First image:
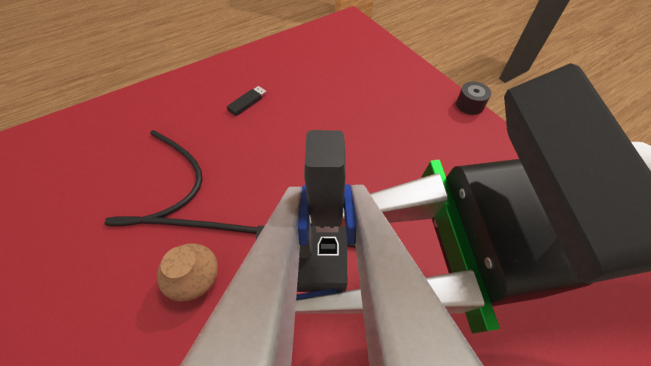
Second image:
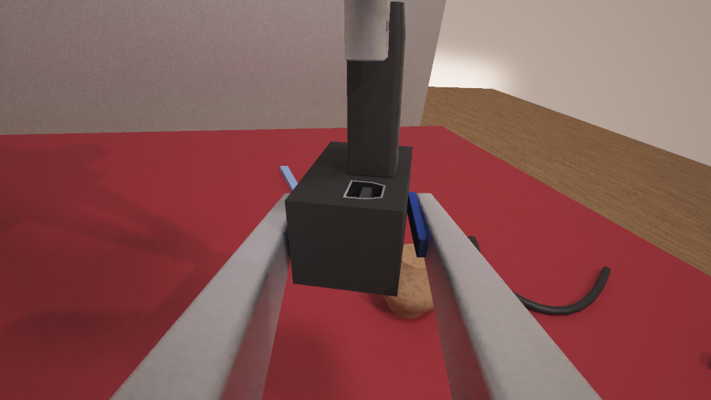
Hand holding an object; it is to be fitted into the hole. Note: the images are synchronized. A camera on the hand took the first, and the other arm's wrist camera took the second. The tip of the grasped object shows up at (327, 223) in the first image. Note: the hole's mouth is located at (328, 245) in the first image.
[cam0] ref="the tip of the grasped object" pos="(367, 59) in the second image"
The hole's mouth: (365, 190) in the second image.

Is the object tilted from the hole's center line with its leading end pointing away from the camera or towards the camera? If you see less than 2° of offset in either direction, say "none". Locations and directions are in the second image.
none
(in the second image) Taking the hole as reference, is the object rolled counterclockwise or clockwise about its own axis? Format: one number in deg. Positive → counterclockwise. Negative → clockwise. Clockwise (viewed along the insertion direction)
0
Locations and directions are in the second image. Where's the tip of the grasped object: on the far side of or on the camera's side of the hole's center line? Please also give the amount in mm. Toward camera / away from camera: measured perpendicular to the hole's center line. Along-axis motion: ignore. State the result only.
0.0 mm
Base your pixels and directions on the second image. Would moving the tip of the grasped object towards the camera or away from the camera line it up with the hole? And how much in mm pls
0.0 mm
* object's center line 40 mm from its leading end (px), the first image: (325, 168)
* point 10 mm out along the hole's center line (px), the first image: (328, 238)
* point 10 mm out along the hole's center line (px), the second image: (366, 148)
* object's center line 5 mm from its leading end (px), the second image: (368, 30)
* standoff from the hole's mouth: 28.0 mm
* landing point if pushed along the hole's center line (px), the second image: (365, 190)
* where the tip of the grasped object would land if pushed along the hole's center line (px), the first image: (328, 246)
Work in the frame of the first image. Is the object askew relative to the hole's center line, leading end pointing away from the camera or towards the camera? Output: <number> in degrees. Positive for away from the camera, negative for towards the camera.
0
